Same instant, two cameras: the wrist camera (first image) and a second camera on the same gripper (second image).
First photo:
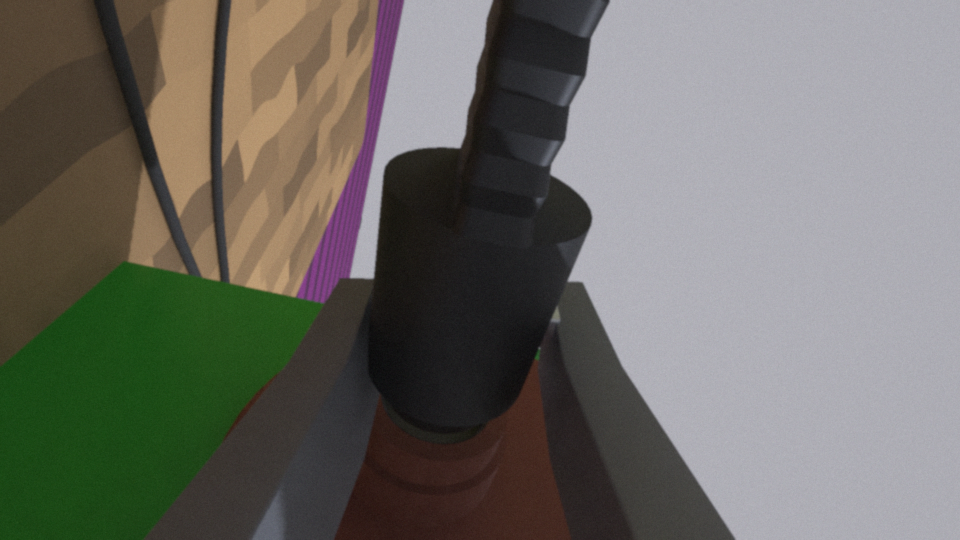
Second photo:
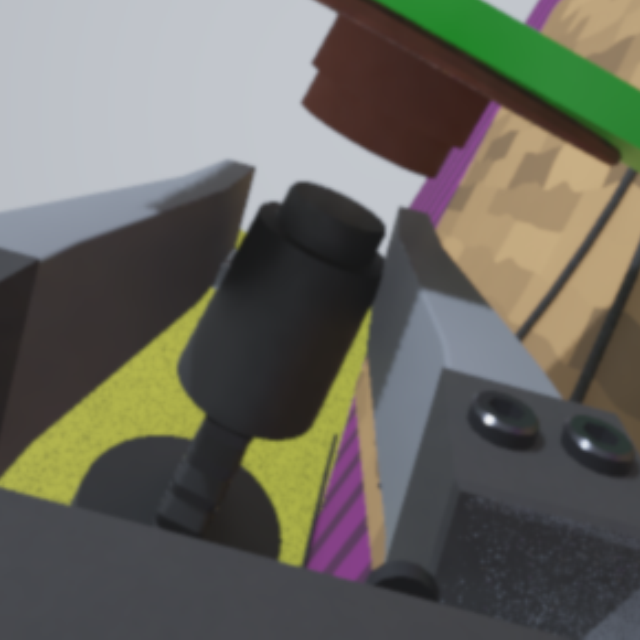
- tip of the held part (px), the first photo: [439, 389]
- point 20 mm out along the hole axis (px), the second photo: [323, 219]
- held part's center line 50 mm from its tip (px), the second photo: [230, 421]
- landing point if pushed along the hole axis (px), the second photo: [372, 149]
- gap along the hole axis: 12.9 mm
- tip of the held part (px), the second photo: [340, 205]
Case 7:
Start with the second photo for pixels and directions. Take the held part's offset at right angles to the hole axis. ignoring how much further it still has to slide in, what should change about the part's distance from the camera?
make it farther
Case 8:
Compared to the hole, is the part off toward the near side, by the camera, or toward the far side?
Toward the near side, 10.3 mm.
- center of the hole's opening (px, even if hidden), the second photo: [368, 138]
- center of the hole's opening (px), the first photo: [437, 396]
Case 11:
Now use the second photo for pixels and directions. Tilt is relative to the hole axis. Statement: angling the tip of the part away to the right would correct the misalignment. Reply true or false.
true
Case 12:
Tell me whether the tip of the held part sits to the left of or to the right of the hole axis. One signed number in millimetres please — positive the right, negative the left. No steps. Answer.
1.8
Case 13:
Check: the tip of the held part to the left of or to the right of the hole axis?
right
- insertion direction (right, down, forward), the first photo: [-0.26, 0.81, 0.52]
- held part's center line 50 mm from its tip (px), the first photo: [504, 132]
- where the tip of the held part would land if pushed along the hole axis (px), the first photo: [425, 433]
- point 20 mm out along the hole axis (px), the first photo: [459, 327]
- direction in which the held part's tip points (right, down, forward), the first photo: [-0.22, 0.82, 0.53]
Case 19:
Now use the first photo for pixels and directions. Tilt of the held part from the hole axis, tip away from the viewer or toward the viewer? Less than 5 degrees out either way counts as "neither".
neither
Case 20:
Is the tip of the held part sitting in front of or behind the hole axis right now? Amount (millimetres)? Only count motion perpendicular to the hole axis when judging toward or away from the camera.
in front, 10.5 mm
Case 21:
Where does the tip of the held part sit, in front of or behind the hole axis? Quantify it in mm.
in front, 10.5 mm
